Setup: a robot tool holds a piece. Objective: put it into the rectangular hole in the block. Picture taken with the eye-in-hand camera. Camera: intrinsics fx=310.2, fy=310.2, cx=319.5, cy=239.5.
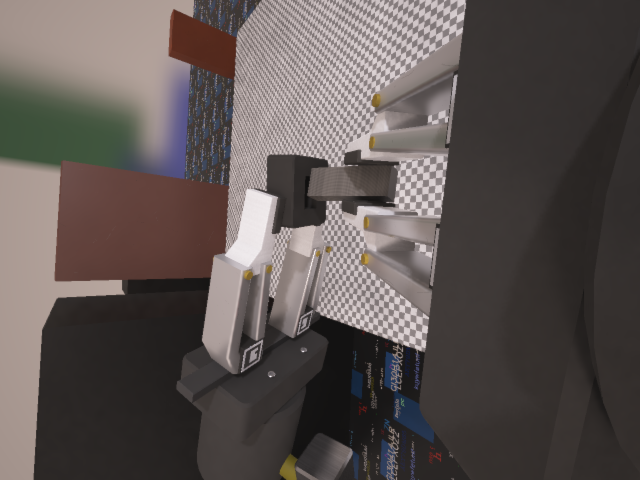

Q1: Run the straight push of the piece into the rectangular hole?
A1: Not yet. Tilt the piece's rear end 3° toward the bottom of the picture, pivoting on its leading end. Twist it 17° anticlockwise, as seen from its rear end. Shift the piece 4.5 mm toward the bottom of the picture and 2.0 mm nearer to the camera. Then slide it straight in.
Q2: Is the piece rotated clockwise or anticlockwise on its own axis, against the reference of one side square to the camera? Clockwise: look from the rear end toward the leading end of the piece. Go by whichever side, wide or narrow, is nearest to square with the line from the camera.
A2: Clockwise
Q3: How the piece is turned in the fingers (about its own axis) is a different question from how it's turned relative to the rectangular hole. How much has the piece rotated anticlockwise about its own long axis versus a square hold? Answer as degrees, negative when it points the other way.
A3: -17
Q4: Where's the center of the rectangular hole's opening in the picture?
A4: (311, 192)
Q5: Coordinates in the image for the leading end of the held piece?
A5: (314, 184)
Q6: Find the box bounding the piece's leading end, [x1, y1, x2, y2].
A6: [307, 168, 321, 200]
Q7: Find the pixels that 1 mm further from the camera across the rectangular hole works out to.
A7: 1.0
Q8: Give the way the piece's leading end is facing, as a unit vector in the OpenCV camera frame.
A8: [-0.85, -0.08, 0.52]
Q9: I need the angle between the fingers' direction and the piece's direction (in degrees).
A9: 44°
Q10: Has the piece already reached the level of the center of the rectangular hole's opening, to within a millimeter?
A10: Yes
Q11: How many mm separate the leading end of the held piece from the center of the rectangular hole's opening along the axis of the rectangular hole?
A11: 0.7 mm
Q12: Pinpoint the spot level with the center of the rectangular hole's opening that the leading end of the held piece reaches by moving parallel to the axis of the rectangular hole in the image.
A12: (313, 184)
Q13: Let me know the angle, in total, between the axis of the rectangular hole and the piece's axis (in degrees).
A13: 3°
